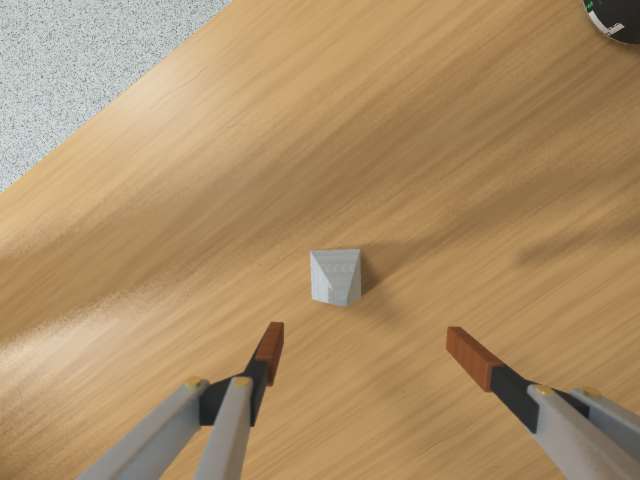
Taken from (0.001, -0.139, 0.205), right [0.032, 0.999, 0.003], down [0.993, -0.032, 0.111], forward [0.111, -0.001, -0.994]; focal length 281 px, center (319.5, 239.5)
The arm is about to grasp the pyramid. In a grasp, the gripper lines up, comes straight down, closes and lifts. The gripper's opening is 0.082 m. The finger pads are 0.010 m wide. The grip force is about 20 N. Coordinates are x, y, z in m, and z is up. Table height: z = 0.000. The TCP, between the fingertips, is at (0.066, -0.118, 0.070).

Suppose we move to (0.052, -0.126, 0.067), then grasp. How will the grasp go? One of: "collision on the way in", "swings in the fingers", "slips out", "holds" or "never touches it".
never touches it

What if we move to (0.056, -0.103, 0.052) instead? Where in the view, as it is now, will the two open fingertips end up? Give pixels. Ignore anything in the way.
(313, 303) and (459, 307)

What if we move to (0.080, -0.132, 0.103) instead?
(241, 407) and (449, 412)

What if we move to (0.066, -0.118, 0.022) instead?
(292, 301) and (414, 305)

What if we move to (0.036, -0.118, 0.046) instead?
(286, 266) and (428, 270)

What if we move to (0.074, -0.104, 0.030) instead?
(313, 318) and (440, 321)

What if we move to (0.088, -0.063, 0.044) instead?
(381, 346) and (517, 350)

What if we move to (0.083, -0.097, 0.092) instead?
(328, 393) and (517, 397)
